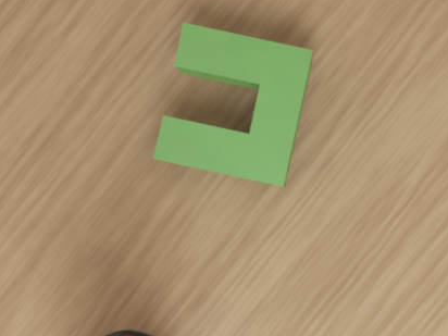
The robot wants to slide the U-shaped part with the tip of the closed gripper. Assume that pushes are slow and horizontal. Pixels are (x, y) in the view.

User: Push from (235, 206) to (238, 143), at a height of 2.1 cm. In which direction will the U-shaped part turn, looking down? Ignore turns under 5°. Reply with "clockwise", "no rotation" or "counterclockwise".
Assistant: no rotation
